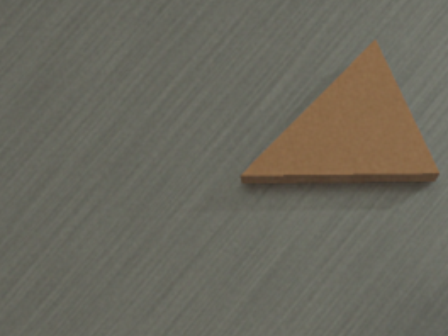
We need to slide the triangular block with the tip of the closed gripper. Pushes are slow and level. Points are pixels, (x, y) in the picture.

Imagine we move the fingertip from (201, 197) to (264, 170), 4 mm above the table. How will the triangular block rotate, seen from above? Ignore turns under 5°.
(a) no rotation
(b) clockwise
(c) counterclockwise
a
